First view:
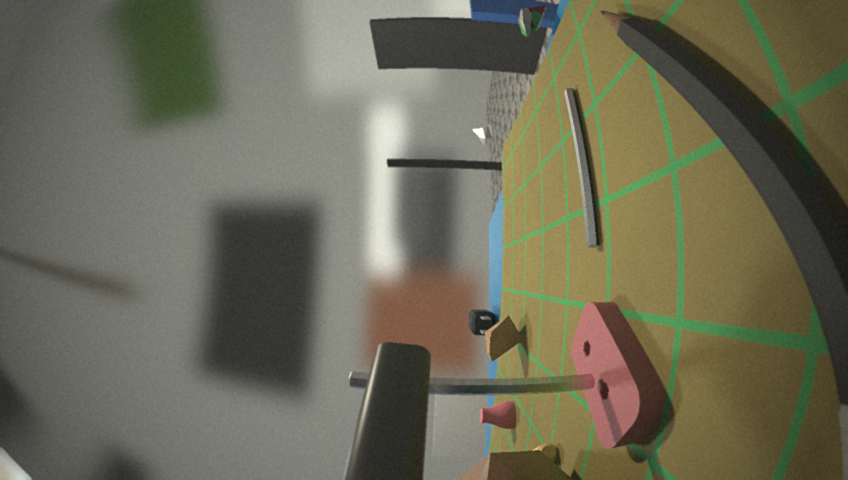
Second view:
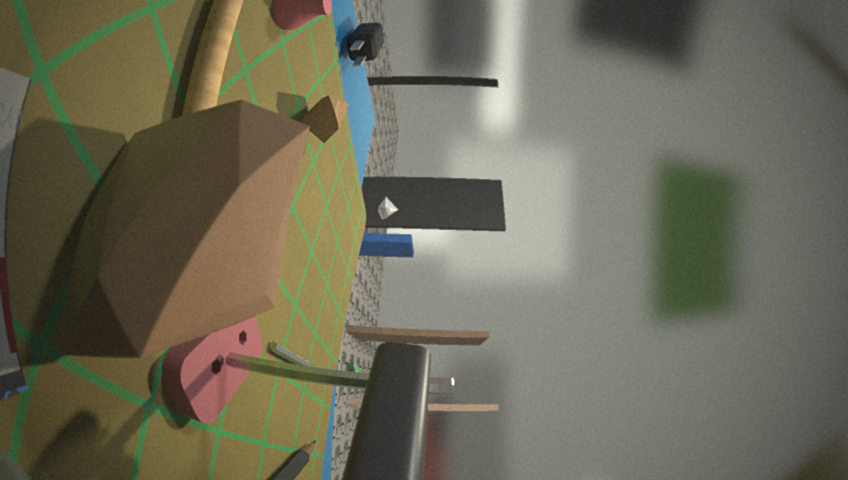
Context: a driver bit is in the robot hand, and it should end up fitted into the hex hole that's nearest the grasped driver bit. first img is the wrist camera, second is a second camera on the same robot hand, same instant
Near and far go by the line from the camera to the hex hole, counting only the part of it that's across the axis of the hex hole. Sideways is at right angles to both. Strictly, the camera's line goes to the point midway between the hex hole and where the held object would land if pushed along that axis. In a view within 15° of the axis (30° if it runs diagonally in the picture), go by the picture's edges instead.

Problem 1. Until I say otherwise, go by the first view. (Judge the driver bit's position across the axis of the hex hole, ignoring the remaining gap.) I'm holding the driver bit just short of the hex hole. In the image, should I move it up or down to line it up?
down
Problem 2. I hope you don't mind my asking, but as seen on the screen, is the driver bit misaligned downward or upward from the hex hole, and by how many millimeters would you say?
Upward, 3.2 mm
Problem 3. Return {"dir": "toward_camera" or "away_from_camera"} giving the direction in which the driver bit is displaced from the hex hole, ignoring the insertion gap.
{"dir": "away_from_camera"}
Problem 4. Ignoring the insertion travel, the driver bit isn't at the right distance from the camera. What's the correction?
Bring it closer to the camera.
